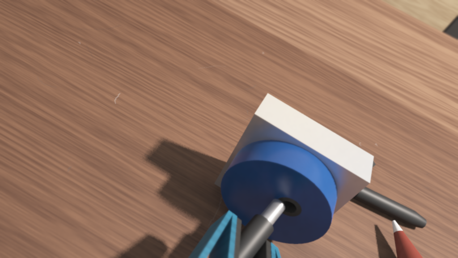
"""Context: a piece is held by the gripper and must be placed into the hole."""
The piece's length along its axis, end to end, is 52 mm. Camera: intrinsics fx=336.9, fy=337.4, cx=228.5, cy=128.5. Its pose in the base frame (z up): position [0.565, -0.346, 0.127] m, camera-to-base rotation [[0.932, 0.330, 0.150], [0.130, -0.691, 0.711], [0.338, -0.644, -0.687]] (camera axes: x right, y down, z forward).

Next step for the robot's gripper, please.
Swing the piece's rear end 14.5 degrees right and 6.3 degrees to the near side, pivoting on its tip. Move the piece 3 mm right and 1 mm to the far side. Then guide it straight in.
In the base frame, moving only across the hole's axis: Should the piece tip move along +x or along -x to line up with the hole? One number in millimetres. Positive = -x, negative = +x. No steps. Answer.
-3
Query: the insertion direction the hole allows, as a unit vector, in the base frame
[0.29, 0.96, 0.00]
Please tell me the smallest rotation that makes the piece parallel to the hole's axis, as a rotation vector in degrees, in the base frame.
[-9, 3, 13]
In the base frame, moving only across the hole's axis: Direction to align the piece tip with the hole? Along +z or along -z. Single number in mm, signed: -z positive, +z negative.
0
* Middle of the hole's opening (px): [288, 206]
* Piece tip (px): [280, 203]
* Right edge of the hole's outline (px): [296, 210]
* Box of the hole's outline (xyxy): [280, 201, 296, 212]
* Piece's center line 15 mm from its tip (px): [257, 231]
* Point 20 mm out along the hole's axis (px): [272, 250]
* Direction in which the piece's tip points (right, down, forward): [0.62, -0.53, 0.57]
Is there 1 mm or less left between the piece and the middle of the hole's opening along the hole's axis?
Yes
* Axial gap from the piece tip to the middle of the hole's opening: 1 mm
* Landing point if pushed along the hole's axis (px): [280, 201]
